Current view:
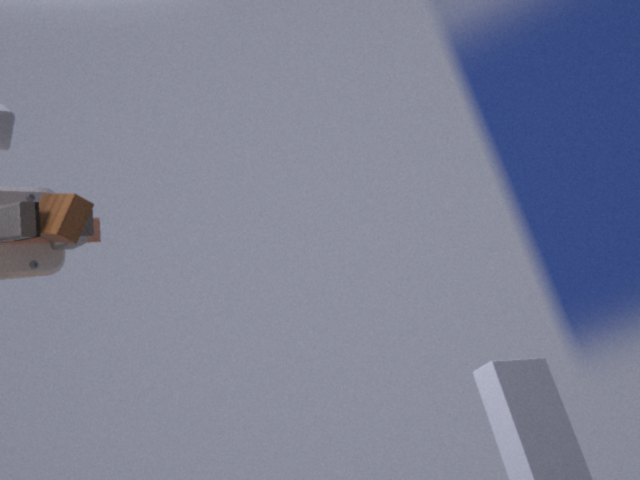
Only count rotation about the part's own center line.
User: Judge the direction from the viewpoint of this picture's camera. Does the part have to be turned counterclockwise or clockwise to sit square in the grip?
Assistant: counterclockwise
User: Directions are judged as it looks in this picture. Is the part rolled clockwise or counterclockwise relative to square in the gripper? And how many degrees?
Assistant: clockwise, 26 deg
